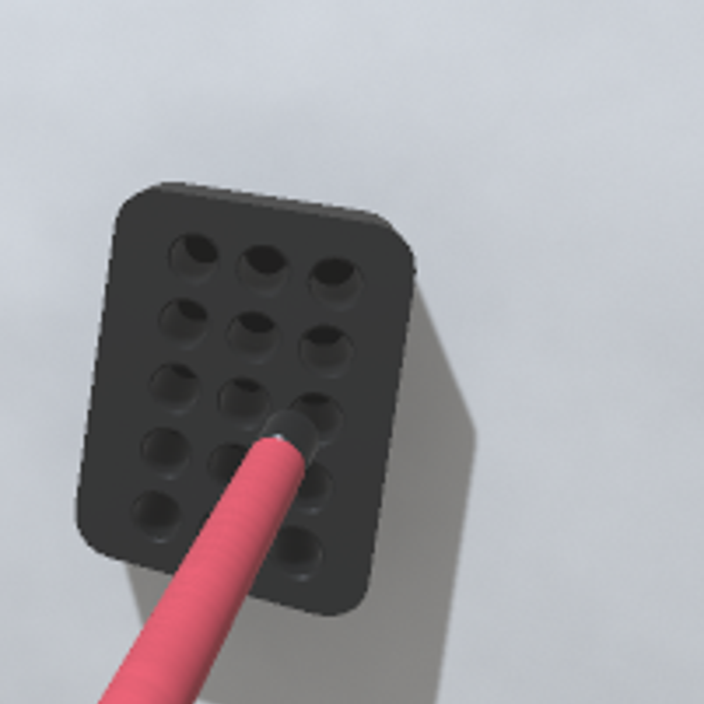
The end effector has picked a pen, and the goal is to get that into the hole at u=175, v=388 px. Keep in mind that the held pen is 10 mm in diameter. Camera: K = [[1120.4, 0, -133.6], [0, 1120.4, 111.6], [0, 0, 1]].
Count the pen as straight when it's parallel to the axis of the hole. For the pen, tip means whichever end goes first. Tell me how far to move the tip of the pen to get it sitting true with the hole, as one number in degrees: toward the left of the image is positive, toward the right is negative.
11°
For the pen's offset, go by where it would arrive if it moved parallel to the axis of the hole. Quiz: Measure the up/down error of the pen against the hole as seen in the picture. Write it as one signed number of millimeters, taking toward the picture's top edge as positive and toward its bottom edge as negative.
+4 mm
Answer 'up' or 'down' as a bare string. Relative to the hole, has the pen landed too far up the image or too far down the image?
up
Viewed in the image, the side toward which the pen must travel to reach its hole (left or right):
Left
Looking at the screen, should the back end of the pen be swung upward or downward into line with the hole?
upward
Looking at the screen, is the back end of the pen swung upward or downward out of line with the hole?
downward
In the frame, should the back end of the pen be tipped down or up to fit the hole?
up
